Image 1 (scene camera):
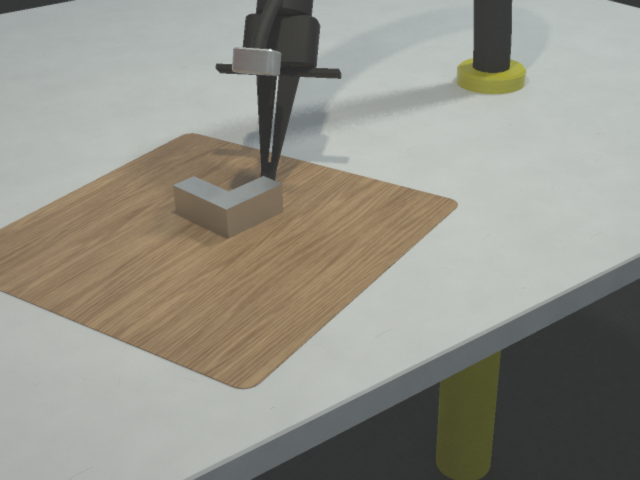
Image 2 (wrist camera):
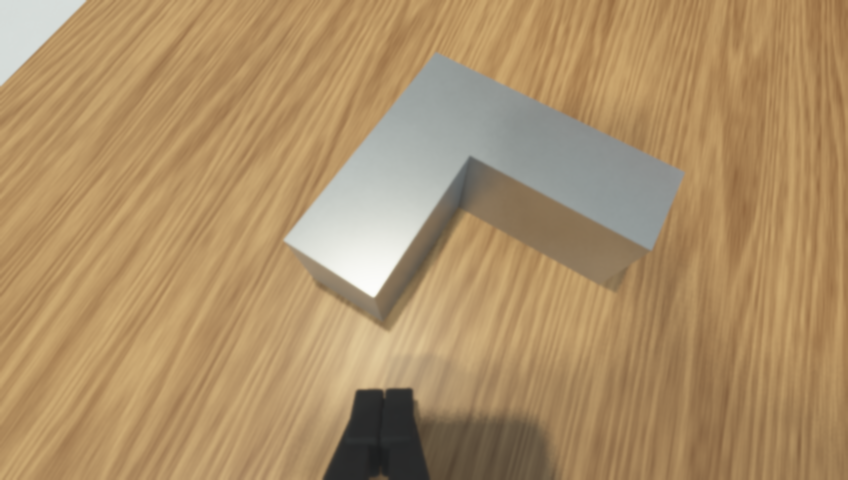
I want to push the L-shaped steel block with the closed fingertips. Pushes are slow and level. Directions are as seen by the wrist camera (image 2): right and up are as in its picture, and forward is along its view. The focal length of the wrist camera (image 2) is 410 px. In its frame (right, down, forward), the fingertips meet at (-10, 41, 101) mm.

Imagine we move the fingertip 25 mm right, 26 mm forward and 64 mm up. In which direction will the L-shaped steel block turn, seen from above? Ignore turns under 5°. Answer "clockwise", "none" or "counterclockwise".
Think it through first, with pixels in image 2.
The push goes from (384, 404) to (475, 165).
In image 2, it goes mostly up.
The center of mass is at (471, 188).
The push's line passes through the center of mass.
Pushing up, through the center of mass, slides it with almost no turn.
Answer: none
